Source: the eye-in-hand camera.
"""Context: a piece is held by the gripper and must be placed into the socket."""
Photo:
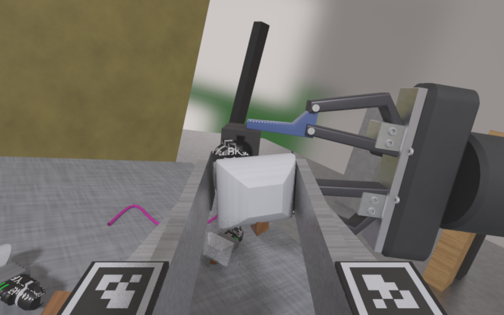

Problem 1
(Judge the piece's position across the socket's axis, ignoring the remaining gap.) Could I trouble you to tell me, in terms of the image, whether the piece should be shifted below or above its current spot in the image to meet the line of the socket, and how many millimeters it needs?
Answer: Below, 2.8 mm

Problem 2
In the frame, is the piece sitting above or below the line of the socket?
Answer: Above

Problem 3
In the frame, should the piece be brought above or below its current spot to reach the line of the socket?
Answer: Below

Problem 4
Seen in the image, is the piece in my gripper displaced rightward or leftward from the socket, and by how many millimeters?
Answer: Leftward, 6.9 mm

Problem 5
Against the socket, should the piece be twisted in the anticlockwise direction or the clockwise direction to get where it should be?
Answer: clockwise

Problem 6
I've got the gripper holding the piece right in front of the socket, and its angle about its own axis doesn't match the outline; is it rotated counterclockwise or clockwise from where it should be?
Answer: It's rotated 6° counterclockwise from where it should be.

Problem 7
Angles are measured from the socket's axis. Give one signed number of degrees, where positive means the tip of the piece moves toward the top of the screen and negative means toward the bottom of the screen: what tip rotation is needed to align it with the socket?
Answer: -4

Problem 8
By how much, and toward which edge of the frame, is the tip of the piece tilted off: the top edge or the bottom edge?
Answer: 4° toward the top edge

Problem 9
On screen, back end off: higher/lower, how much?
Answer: Lower, 4°

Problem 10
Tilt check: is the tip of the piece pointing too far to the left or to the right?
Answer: left
